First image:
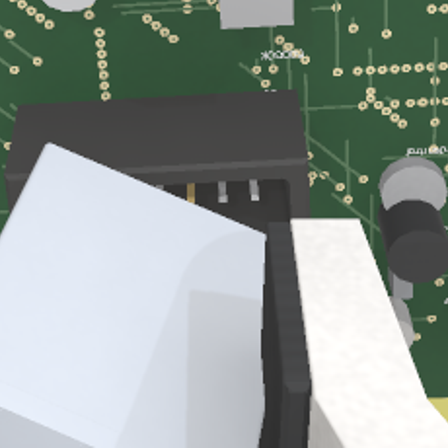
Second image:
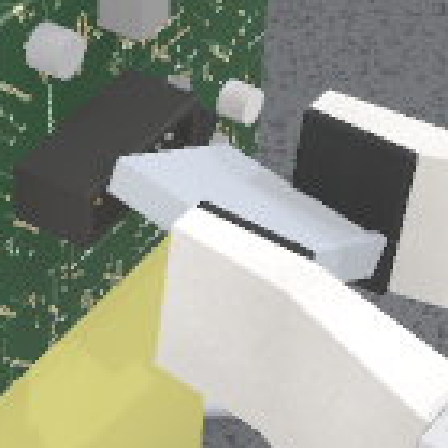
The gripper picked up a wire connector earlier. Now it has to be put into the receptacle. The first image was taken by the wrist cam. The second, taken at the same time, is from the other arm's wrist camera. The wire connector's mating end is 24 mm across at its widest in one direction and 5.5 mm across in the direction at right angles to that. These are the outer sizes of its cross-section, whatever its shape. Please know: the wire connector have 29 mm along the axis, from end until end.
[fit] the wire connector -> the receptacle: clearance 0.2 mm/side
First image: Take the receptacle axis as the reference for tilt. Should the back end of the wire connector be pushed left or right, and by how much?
Right, 11.5°
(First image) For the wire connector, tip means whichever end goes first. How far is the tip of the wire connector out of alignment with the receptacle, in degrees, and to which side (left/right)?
11.5 degrees, right
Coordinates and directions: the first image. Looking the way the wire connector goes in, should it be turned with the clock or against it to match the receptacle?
Against it
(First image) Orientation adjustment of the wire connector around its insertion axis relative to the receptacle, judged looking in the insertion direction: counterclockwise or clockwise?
counterclockwise
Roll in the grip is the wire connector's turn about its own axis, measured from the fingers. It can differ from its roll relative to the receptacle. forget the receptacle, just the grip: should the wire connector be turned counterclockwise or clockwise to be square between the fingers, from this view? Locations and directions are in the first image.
counterclockwise
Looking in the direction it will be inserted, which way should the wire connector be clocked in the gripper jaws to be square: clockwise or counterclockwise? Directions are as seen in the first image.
Counterclockwise
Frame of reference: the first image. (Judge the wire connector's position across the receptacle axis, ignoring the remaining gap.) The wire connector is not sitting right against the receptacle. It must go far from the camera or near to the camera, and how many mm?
Far from the camera, by 2.4 mm.
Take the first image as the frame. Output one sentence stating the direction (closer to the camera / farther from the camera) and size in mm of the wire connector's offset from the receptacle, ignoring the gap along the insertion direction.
The wire connector is 2.4 mm closer to the camera.
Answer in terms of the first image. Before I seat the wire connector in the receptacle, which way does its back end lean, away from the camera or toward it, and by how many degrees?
Away from the camera, by 2.2 degrees.
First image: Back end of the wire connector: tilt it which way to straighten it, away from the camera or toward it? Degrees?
Toward the camera, 2.2°
